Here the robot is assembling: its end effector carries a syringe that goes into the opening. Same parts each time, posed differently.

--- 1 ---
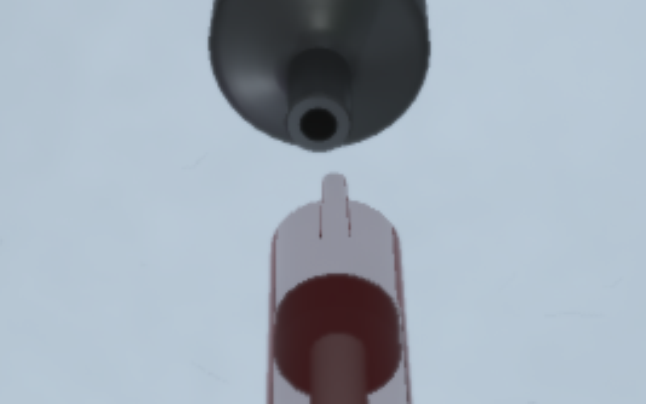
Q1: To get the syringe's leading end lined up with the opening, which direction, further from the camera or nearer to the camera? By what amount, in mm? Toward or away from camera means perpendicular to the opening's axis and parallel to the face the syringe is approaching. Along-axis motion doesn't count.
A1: nearer, 3.6 mm
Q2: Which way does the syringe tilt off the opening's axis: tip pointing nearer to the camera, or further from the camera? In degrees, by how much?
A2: nearer, 2°
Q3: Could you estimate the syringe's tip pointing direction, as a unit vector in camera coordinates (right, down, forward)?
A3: [-0.05, -0.70, 0.71]

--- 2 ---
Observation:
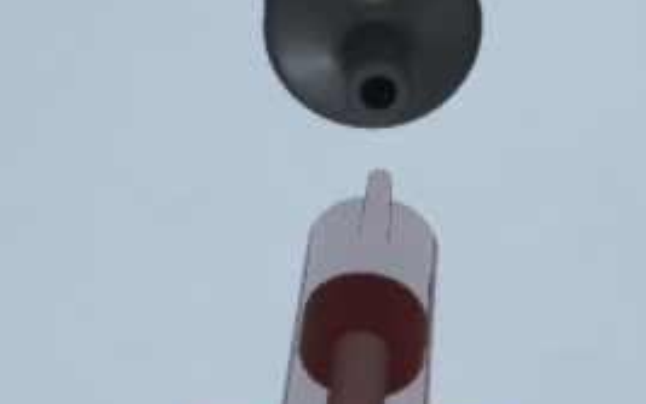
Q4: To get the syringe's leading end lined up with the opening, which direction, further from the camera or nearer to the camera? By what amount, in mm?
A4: nearer, 6.6 mm
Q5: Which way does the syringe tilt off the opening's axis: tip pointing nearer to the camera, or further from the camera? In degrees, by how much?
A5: nearer, 5°
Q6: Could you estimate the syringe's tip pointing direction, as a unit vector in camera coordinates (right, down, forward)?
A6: [0.05, -0.71, 0.70]

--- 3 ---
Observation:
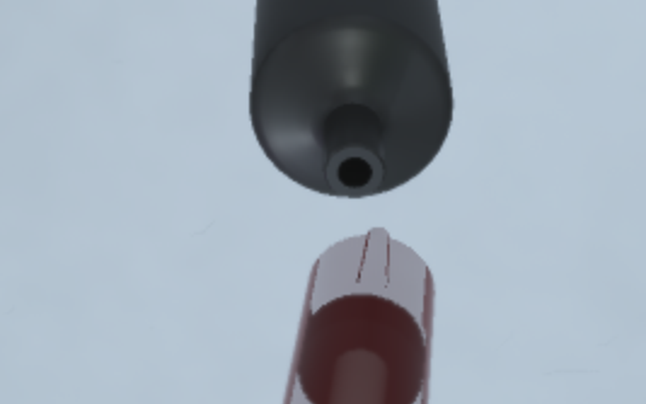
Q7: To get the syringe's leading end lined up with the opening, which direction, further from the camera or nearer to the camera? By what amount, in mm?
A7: further, 1.2 mm
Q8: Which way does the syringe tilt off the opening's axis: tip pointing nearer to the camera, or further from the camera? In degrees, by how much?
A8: further, 5°
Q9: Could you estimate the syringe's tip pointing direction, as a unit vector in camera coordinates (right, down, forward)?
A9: [0.05, -0.57, 0.82]

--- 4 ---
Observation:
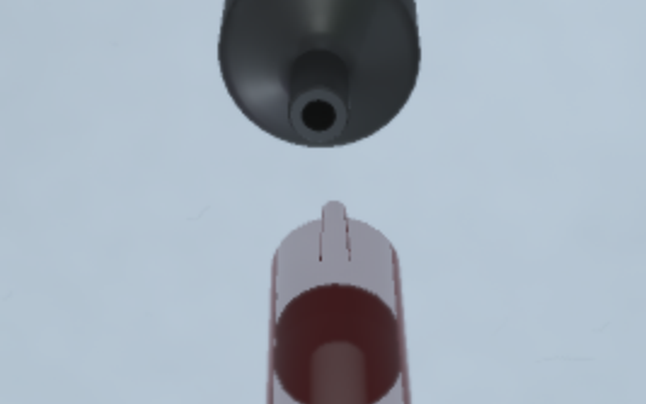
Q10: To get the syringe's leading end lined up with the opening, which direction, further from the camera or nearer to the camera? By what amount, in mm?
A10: nearer, 0.5 mm
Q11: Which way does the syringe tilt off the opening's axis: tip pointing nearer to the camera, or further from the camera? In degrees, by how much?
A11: 0°
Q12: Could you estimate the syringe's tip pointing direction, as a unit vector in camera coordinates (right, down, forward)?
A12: [-0.05, -0.64, 0.77]

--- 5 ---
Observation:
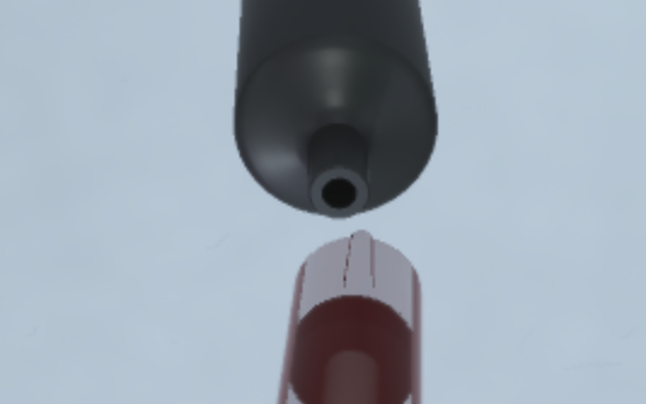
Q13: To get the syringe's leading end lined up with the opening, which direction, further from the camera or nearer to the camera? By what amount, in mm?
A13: further, 2.8 mm
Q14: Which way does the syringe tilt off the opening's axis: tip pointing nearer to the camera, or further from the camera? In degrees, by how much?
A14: further, 5°
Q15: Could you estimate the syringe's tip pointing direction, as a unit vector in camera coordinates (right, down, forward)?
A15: [0.01, -0.56, 0.83]

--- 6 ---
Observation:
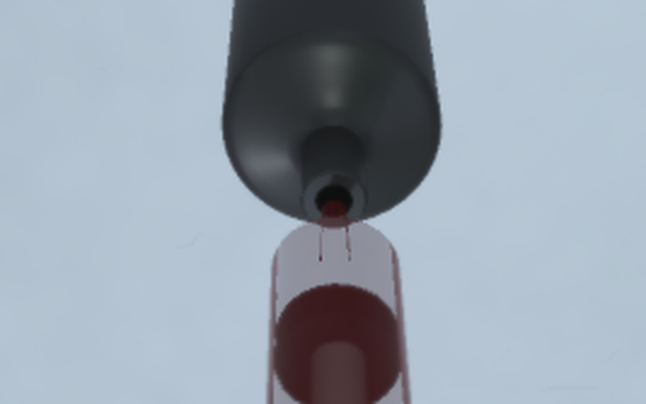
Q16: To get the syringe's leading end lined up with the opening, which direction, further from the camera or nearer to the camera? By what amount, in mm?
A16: 0.0 mm
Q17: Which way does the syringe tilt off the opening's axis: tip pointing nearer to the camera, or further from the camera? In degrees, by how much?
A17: 0°
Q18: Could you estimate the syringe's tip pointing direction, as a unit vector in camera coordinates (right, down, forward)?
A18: [-0.05, -0.64, 0.77]
